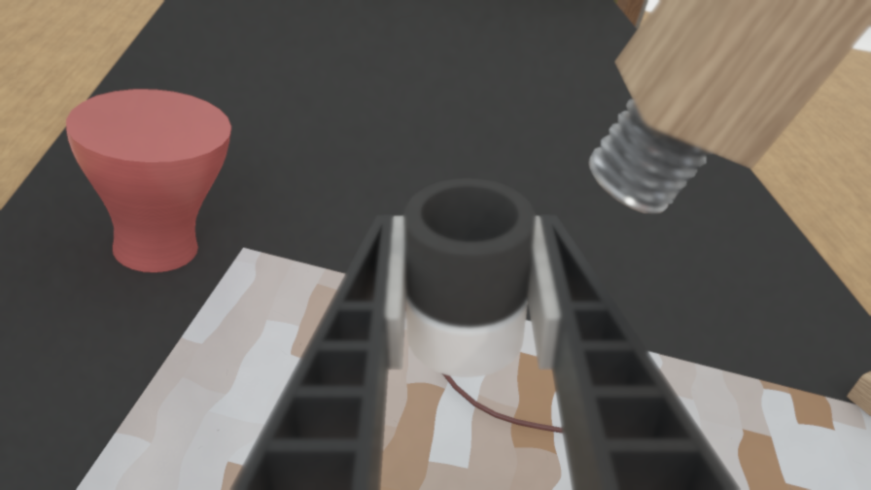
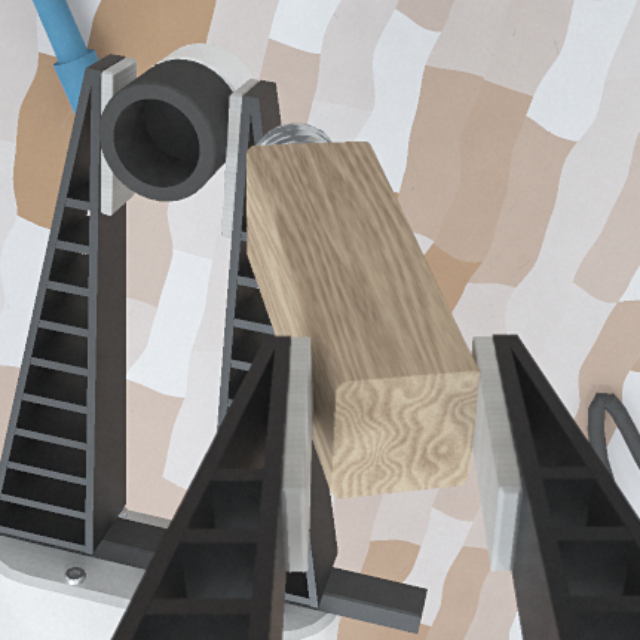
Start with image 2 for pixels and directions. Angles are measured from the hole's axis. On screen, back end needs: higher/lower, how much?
Higher, 4.9°
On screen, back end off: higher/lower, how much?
Lower, 4.9°
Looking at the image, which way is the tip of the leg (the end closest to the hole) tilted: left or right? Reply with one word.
left
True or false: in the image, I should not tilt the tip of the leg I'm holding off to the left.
True
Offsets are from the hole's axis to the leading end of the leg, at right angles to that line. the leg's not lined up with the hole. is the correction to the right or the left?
to the left
